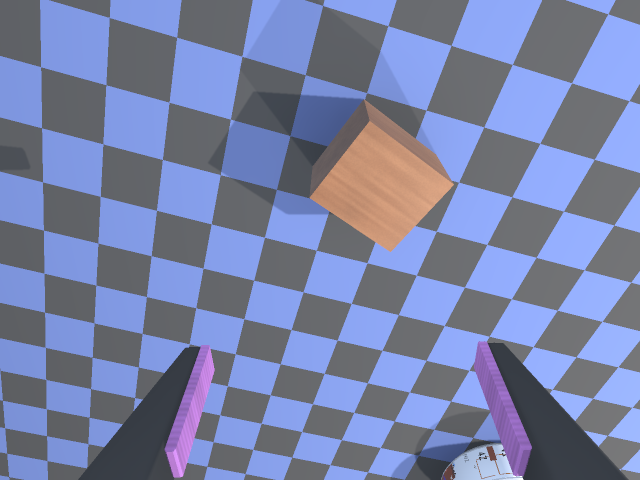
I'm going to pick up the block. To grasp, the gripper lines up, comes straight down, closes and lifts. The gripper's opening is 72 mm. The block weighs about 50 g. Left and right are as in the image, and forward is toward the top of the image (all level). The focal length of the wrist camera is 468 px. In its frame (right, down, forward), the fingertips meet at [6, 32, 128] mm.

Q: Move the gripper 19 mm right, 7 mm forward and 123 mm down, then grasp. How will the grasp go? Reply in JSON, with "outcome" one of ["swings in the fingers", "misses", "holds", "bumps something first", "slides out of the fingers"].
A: {"outcome": "holds"}

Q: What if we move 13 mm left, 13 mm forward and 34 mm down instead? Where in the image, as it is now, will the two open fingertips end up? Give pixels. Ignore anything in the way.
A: [193, 252] and [414, 248]

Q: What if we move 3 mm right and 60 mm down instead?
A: [255, 248] and [442, 244]
